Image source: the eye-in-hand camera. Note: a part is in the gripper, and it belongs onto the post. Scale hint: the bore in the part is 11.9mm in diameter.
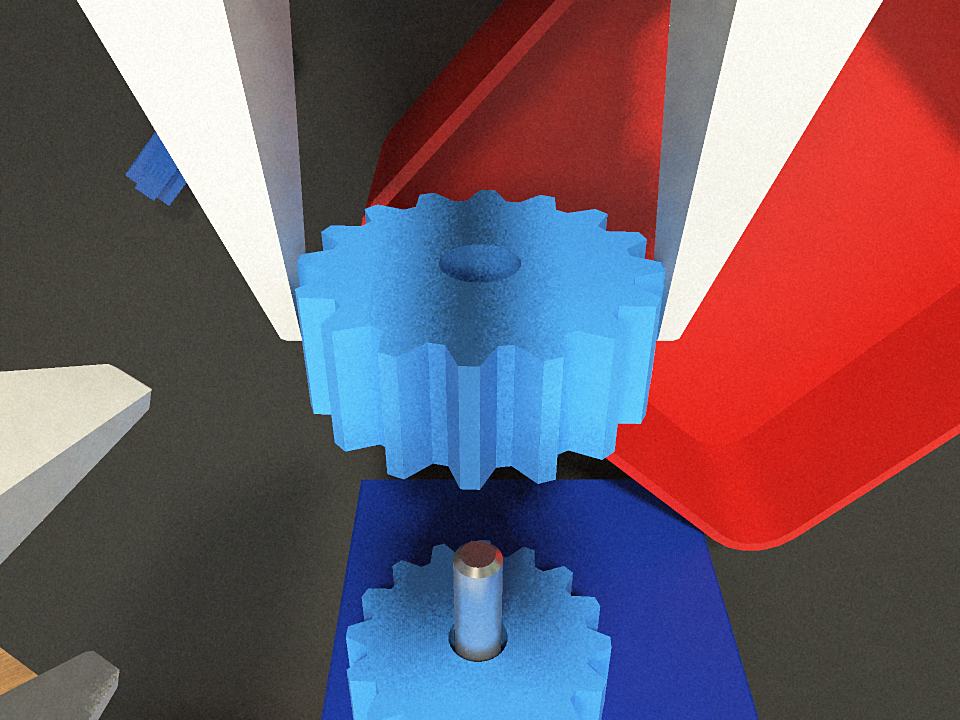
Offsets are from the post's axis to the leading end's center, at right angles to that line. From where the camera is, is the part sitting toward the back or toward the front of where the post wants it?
front

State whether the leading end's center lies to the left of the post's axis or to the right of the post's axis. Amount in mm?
Right, 0.4 mm
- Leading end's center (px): [479, 374]
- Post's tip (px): [477, 554]
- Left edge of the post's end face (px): [460, 554]
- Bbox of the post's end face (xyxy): [460, 541, 495, 567]
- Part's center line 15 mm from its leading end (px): [479, 290]
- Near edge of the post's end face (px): [477, 567]
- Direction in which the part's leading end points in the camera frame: [0.00, 0.83, 0.56]
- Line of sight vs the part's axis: 55.0°

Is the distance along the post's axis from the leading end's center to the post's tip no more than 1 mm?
No
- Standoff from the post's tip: 41.2 mm
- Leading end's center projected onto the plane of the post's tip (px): [479, 558]
